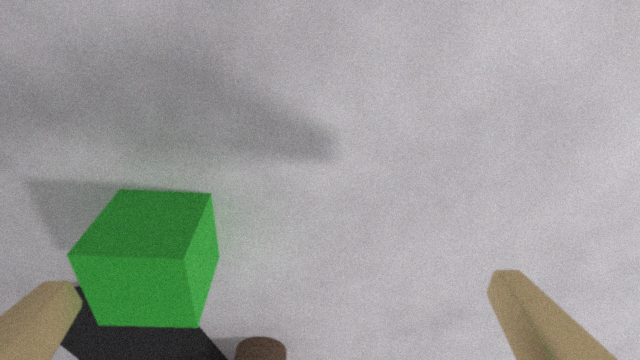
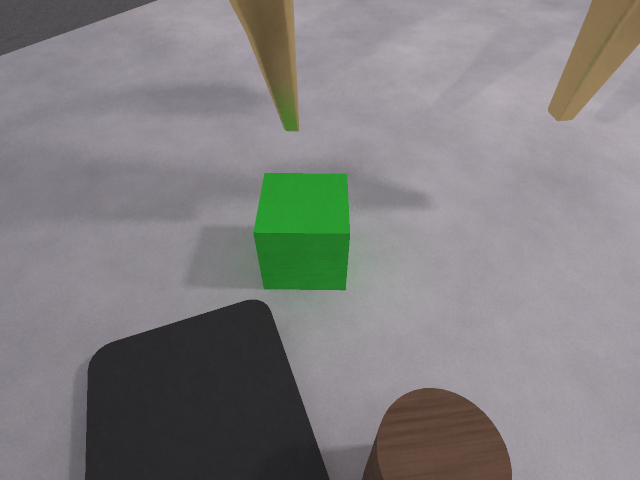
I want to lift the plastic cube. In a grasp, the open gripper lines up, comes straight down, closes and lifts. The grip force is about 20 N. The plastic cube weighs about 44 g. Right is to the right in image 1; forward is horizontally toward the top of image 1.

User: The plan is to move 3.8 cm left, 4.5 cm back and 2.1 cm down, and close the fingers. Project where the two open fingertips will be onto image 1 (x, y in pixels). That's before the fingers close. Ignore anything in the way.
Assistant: (52, 327) and (337, 320)

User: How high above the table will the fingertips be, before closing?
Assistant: 3.5 cm

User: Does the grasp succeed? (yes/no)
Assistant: no

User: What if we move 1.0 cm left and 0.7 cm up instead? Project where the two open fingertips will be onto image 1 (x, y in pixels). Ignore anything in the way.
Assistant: (20, 316) and (463, 305)

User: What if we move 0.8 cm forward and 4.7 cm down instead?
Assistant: (142, 169) and (441, 162)
